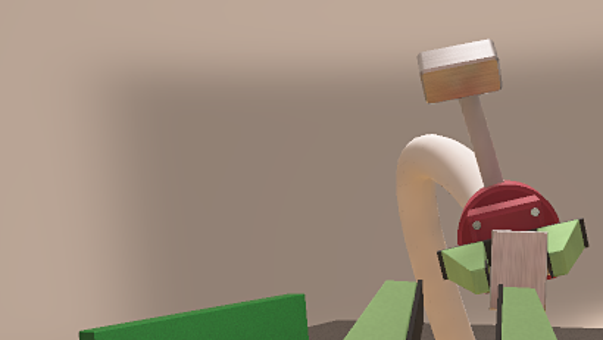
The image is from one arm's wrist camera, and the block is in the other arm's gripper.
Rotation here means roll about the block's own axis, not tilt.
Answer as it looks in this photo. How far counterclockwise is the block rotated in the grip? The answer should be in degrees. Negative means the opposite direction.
-15
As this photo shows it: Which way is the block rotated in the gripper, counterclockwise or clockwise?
Clockwise
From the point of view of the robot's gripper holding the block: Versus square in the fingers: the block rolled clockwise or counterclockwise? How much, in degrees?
Counterclockwise, 15°
